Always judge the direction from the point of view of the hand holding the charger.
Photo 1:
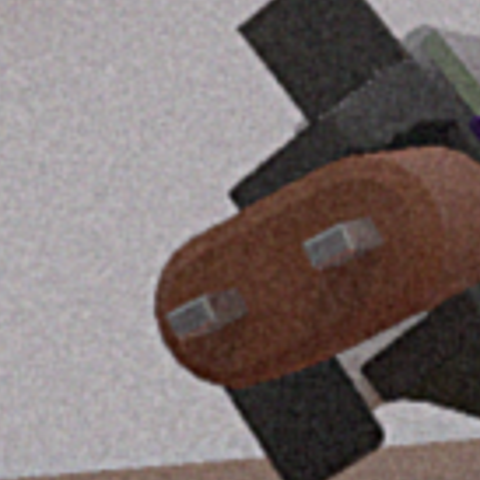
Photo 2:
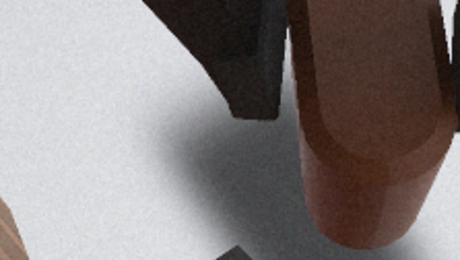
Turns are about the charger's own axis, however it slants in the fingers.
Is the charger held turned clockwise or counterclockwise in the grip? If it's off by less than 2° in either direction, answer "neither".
Counterclockwise
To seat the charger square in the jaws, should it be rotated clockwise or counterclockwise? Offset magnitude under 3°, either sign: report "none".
Clockwise
